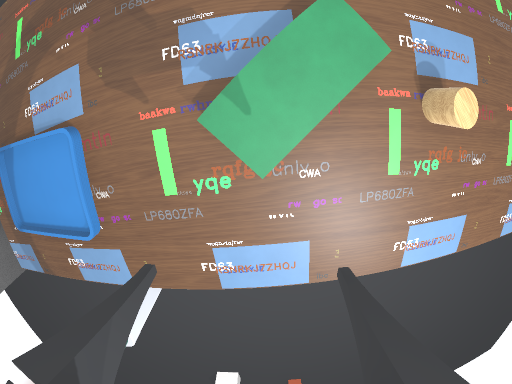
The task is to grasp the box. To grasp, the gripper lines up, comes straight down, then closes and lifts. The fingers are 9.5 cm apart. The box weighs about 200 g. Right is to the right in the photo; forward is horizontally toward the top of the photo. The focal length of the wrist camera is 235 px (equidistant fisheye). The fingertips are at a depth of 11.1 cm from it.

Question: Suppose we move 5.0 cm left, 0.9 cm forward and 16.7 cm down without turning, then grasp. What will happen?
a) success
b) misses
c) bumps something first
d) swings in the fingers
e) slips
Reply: c

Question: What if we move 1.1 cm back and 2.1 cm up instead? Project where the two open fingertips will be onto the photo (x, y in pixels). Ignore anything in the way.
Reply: (146, 310) and (343, 316)

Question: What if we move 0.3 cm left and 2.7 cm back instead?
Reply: (161, 301) and (322, 306)
